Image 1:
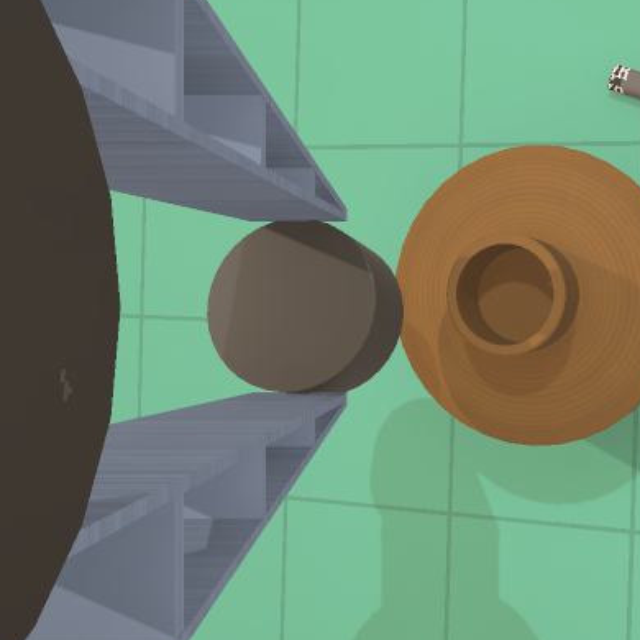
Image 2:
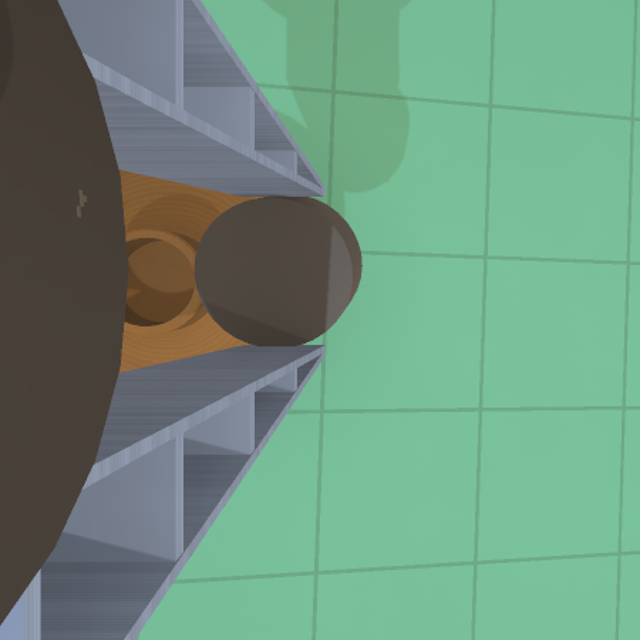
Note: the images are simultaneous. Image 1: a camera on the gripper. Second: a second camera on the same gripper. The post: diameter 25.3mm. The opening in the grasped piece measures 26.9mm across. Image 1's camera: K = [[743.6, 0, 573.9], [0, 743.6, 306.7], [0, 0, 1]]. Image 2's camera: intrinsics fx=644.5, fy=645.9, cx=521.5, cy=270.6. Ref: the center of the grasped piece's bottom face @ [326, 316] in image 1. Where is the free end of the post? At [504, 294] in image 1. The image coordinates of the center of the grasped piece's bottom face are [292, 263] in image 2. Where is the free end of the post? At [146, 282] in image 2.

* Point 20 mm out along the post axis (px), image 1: [469, 293]
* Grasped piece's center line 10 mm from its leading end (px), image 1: [303, 307]
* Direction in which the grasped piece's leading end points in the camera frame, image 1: [0.11, 0.17, 0.98]
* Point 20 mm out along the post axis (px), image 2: [112, 283]
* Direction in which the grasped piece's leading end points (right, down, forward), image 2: [-0.11, -0.17, 0.98]
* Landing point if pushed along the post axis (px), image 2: [297, 263]
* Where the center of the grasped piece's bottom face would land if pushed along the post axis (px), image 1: [353, 315]
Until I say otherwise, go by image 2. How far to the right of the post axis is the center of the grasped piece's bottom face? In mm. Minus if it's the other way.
33
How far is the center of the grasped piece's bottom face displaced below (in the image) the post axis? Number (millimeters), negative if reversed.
-4
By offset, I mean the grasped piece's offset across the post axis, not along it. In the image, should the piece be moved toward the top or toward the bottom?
Bottom
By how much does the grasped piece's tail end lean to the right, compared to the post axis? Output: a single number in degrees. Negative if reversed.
-6
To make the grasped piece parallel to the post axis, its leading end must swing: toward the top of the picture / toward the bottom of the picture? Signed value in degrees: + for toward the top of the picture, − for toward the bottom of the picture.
-10
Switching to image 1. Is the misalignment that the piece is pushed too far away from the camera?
Yes
